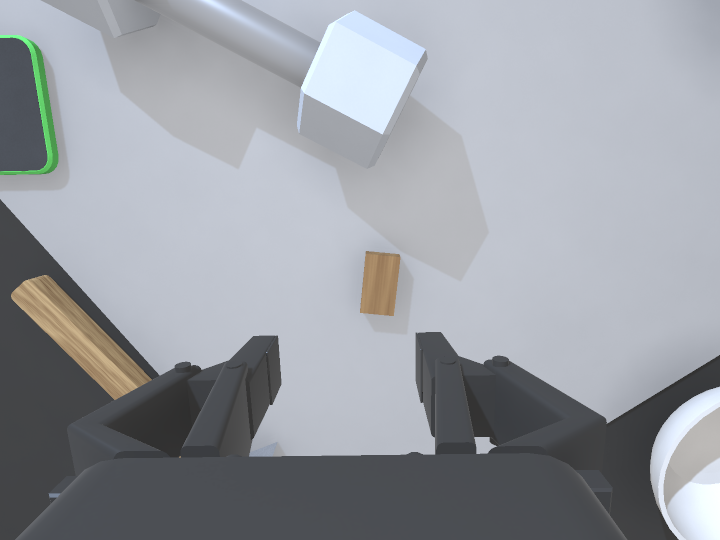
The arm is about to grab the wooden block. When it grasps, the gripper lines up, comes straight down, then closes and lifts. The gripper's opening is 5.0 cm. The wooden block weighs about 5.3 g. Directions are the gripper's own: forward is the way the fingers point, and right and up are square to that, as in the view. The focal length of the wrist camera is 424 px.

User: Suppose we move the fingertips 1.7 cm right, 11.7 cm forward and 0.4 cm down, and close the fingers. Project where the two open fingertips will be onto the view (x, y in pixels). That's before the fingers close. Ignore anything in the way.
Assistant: (344, 289) and (422, 287)

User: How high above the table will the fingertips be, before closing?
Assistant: 0.2 cm

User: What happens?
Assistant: It's held firmly, and lifts cleanly.

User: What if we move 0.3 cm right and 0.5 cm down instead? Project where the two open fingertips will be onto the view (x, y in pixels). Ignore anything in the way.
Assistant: (289, 371) and (423, 369)

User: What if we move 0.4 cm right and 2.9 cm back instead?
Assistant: (274, 399) and (439, 396)

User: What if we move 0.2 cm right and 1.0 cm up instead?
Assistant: (284, 333) and (421, 330)
